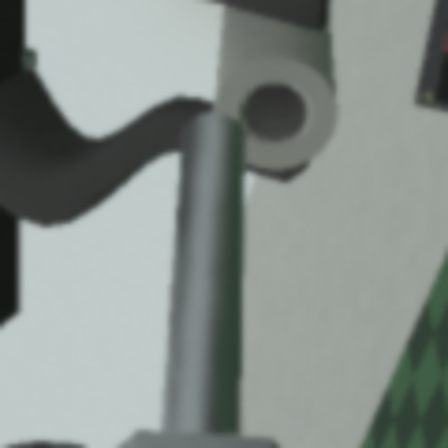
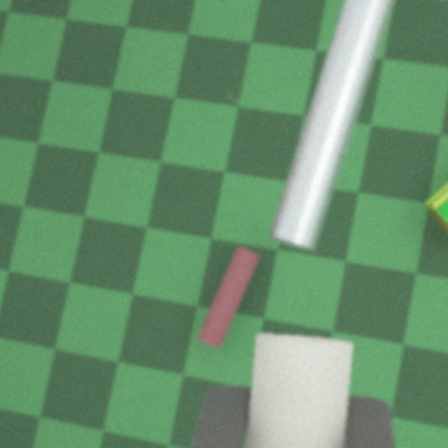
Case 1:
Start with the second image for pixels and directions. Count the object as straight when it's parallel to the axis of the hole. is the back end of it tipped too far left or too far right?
right

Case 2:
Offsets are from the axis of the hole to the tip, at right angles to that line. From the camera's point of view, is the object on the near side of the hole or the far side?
The near side.

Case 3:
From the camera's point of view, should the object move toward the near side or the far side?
Toward the far side.

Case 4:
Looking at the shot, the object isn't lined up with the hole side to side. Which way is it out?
Left

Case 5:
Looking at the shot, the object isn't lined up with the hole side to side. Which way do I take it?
Right

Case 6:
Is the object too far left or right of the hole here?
left

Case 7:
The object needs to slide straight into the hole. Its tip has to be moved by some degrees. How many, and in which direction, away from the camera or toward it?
2 degrees, away from the camera.

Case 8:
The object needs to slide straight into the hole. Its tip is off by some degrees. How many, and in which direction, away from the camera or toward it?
2 degrees, toward the camera.
